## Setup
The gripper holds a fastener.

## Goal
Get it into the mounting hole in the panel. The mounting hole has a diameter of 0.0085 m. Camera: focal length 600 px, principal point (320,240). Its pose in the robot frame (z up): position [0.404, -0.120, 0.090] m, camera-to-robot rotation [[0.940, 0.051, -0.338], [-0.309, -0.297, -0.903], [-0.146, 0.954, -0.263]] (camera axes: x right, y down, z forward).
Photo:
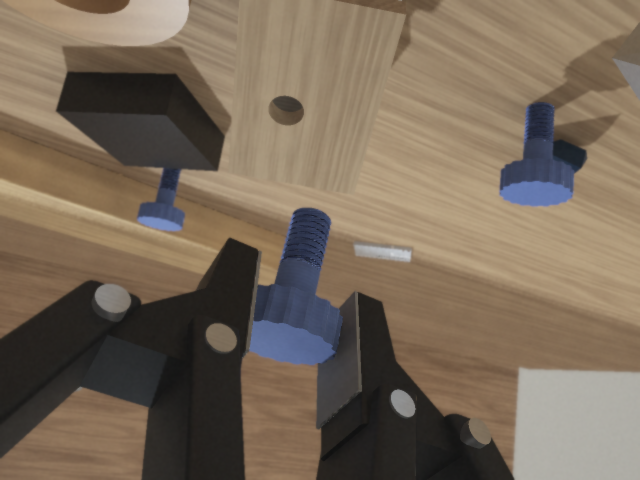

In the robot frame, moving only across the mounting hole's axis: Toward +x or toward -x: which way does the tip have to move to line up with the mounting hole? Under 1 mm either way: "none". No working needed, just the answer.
-x
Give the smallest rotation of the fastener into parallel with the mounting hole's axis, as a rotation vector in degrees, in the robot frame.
[-9, 9, -2]
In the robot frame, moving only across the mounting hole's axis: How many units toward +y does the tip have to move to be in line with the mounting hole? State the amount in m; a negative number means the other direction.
0.002
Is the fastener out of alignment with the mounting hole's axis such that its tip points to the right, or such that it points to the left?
right
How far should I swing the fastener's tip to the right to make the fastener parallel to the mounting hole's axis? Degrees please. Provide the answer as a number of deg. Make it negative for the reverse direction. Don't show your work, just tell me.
-5
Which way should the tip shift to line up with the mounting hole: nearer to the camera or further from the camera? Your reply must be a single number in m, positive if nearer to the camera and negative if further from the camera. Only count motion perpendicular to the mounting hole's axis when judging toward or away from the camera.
-0.002
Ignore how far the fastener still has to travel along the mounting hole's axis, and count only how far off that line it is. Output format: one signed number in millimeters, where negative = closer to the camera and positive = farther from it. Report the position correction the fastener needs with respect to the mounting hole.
2
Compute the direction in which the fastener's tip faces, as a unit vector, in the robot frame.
[-0.03, -0.26, -0.96]
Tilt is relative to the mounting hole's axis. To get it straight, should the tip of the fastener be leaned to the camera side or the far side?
Lean it 12° to the far side.
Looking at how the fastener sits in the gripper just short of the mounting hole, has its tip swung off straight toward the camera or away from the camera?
Its tip has swung 12° toward the camera.
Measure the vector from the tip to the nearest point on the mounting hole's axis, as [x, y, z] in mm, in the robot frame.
[-9.1, 1.9, 1.0]
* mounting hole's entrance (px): (286,110)
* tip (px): (311,218)
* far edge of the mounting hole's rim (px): (284,125)
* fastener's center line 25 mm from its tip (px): (283,336)
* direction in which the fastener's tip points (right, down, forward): [0.19, -0.84, 0.50]
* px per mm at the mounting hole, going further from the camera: 3.5
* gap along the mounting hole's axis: 0.035 m
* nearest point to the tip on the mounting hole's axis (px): (264,217)
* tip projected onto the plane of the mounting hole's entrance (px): (325,110)
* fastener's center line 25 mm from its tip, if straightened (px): (298,326)
